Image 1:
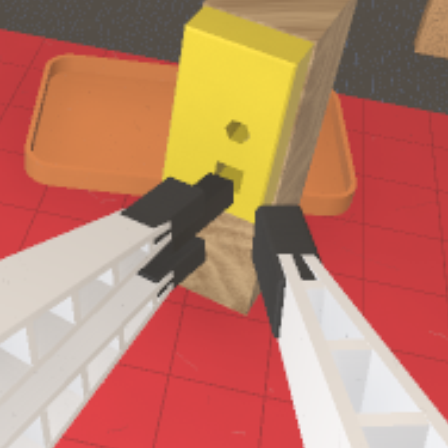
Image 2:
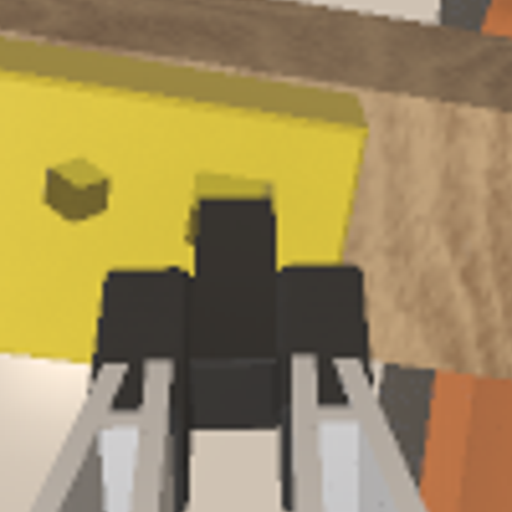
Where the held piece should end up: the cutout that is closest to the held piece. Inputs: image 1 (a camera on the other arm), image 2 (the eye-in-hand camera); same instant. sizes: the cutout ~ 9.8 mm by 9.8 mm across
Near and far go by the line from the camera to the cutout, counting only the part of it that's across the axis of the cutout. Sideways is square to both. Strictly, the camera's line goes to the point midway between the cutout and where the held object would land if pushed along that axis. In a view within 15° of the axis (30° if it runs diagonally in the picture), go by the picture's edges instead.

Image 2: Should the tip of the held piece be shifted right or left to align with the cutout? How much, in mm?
0.9 mm left
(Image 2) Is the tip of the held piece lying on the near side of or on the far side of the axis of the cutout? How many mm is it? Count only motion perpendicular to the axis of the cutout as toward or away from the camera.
0.1 mm to the far side
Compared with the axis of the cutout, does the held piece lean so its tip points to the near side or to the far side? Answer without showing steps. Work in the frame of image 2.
near side
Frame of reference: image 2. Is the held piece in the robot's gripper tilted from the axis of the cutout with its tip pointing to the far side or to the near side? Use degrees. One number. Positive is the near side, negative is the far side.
11
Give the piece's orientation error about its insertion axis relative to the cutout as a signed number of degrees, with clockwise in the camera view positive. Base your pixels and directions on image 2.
-11°
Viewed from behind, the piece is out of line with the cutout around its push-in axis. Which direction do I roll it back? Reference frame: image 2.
Clockwise
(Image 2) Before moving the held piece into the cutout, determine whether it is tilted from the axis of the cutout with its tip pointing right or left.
right
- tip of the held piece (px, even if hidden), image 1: [222, 187]
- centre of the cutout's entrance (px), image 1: [228, 177]
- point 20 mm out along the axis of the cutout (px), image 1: [203, 211]
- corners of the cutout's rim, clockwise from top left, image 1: [217, 160], [244, 171], [239, 194], [212, 183]
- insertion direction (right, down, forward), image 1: [0.47, -0.53, 0.71]
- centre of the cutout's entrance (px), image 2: [229, 213]
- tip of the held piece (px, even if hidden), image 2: [237, 227]
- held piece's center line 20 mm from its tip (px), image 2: [235, 322]
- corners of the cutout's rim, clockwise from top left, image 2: [196, 170], [275, 182], [261, 255], [184, 243]
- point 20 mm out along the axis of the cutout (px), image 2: [232, 274]
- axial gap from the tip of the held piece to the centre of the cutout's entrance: 4.8 mm
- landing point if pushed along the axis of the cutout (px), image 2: [236, 213]
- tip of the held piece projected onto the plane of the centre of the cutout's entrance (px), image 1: [227, 179]
